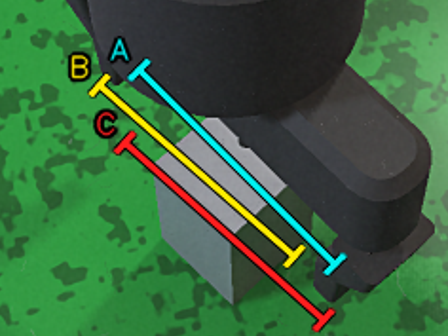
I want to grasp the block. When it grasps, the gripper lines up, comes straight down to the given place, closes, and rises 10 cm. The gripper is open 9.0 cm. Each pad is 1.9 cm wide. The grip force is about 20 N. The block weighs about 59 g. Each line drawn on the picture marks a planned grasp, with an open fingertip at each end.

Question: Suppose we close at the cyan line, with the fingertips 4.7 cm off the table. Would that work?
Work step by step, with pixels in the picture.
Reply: Open fingertips: [139, 69] and [334, 264]
Way in: clear.
The fingers overlap it by 0.7 cm from their tips.
Width at the pads: 3.4 cm
Once gripped, the pads press on it head-on.
Weight: about 59 g
Center of mass: [235, 200], 0.1 cm horizontally from the middle of where it's gripped
The pads can hold that.
Answer: Yes.
